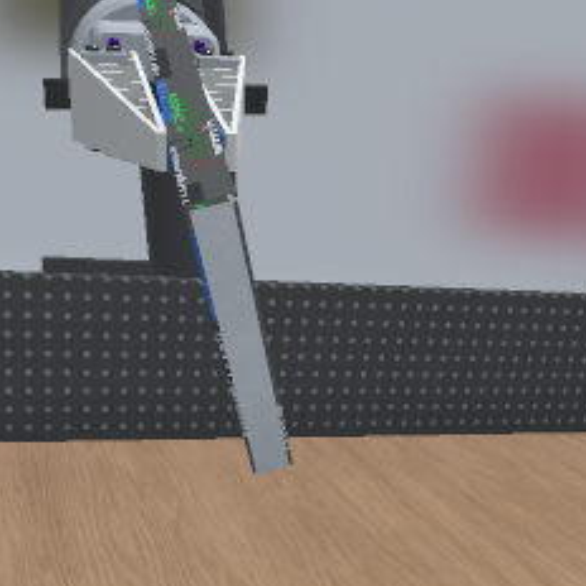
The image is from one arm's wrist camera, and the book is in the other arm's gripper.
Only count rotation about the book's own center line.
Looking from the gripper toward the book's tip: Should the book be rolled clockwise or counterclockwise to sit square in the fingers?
Counterclockwise
